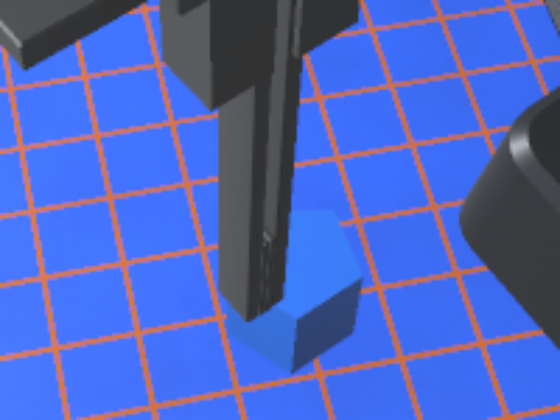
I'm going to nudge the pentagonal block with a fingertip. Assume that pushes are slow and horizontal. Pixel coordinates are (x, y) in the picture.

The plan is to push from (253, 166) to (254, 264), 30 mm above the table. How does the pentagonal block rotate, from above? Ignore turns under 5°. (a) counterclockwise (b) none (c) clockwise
a
